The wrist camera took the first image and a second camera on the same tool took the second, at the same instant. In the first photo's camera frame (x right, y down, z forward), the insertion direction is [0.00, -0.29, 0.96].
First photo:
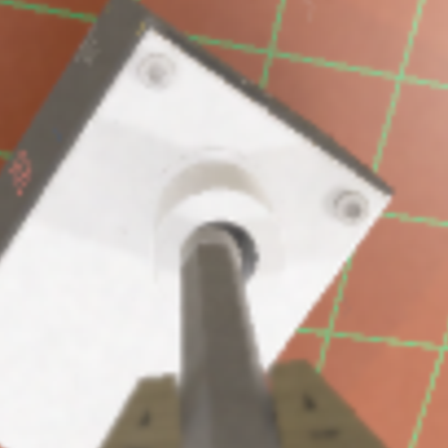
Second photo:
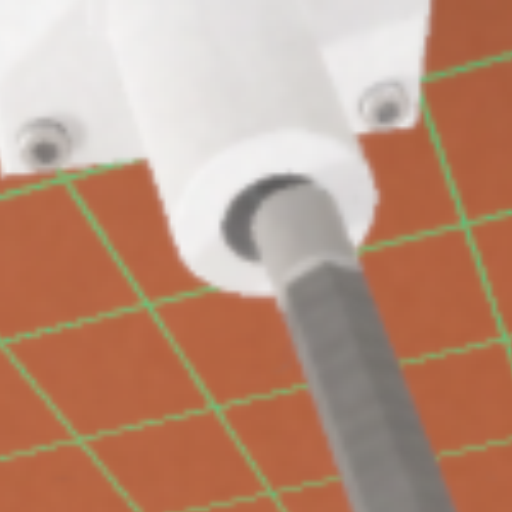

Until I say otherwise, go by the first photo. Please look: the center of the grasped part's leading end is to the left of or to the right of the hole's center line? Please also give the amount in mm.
1.8 mm left
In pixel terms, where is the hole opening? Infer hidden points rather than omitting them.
(219, 258)
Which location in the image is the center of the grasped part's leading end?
(209, 255)
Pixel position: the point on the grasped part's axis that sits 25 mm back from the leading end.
(213, 291)
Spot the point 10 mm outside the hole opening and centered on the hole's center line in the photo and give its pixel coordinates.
(221, 271)
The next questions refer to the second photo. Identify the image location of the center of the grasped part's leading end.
(293, 214)
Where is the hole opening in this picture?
(277, 220)
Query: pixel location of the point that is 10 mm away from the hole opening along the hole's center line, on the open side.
(302, 286)
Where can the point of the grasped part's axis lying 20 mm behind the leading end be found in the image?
(344, 351)
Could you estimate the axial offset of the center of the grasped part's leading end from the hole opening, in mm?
0.2
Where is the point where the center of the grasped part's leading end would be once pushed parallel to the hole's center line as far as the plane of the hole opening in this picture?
(293, 213)
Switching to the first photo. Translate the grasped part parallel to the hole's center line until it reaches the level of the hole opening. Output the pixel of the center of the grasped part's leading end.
(209, 255)
